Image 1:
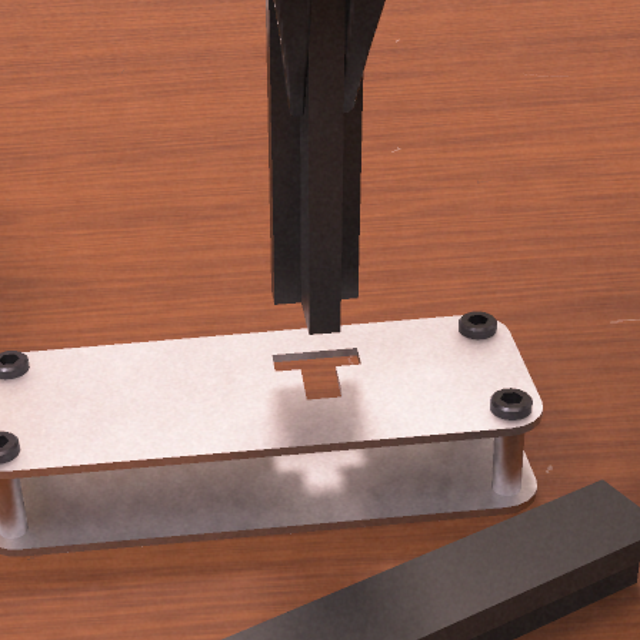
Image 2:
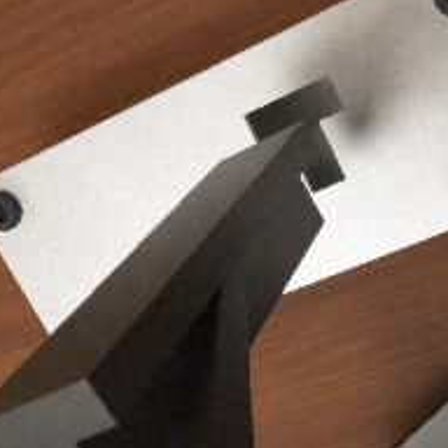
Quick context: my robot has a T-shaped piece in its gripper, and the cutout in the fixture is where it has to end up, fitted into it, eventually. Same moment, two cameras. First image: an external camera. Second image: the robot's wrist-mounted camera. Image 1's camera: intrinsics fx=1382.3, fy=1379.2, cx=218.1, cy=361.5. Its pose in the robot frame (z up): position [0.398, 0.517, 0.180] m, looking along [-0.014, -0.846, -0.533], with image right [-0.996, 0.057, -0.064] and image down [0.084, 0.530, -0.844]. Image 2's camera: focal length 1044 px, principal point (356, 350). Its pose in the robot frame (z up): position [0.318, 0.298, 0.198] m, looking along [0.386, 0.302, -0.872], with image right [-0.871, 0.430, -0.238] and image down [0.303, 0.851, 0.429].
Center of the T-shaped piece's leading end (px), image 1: (318, 309)
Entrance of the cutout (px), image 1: (319, 374)
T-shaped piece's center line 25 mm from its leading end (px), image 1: (319, 177)
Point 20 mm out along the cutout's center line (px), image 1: (316, 273)
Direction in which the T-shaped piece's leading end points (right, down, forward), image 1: [0.04, 0.81, 0.58]
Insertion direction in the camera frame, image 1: [0.06, 0.84, 0.53]
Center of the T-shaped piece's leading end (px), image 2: (286, 185)
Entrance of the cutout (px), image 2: (307, 141)
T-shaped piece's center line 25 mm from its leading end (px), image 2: (233, 255)
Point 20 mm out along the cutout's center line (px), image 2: (266, 179)
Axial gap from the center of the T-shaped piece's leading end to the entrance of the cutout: 0.0146 m
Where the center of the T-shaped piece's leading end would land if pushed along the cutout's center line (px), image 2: (314, 157)
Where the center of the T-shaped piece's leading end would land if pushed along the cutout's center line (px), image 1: (320, 382)
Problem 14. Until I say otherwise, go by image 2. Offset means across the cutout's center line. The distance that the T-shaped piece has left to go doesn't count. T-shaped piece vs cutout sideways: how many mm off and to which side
1.0 mm, right
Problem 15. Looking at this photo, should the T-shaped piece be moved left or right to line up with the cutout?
It should be moved left.
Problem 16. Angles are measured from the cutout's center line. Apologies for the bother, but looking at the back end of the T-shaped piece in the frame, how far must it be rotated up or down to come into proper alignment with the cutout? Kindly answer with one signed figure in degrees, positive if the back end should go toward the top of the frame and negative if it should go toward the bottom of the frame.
+2°
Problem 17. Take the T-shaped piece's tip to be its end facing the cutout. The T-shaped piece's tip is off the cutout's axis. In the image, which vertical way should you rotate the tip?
Down
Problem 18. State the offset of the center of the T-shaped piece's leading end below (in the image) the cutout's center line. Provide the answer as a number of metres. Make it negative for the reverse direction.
0.0024
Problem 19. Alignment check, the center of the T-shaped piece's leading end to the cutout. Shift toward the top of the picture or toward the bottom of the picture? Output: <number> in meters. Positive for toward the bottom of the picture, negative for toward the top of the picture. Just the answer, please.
-0.0024
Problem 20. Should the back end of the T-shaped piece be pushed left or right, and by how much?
Left, 3°
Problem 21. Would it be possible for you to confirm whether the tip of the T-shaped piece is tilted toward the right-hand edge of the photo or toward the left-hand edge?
It is tilted toward the left-hand edge.
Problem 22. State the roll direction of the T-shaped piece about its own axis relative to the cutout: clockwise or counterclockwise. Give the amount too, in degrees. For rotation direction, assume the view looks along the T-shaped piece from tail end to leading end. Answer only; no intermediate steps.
1° counterclockwise
